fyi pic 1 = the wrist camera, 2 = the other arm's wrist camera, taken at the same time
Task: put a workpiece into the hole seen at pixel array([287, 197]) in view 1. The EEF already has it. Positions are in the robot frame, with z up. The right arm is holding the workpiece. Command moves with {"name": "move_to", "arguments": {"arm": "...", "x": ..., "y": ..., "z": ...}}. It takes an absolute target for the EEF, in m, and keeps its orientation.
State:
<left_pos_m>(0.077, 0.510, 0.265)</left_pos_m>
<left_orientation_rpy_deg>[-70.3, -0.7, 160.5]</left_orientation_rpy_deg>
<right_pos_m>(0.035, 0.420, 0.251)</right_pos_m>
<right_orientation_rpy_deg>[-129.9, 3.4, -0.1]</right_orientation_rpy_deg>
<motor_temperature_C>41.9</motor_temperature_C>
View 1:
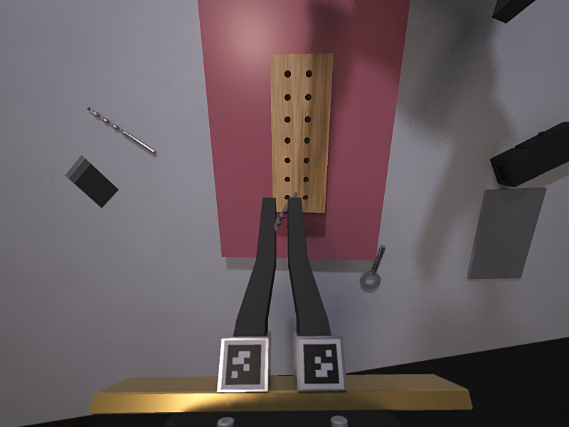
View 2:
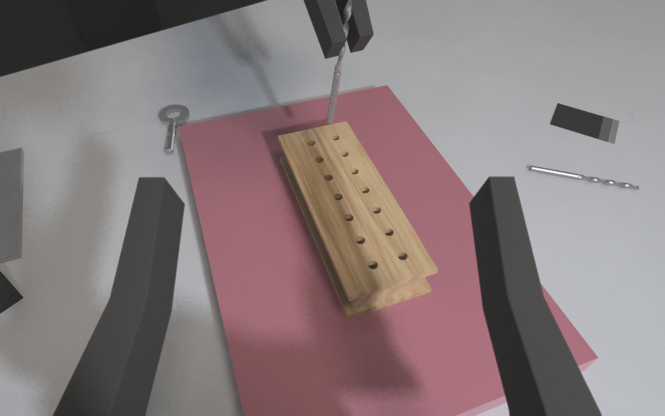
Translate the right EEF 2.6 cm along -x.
{"name": "move_to", "arguments": {"arm": "right", "x": 0.009, "y": 0.420, "z": 0.251}}
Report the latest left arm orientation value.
[-70.3, -0.7, 160.5]
